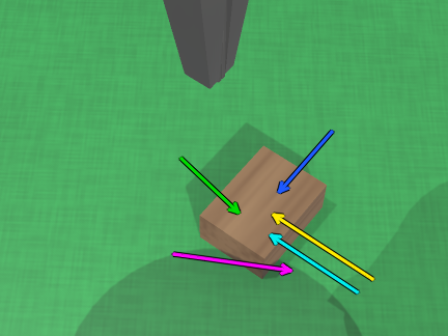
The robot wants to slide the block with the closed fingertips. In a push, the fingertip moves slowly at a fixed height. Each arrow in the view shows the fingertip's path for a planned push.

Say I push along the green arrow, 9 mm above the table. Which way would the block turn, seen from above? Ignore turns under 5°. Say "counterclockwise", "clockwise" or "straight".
counterclockwise
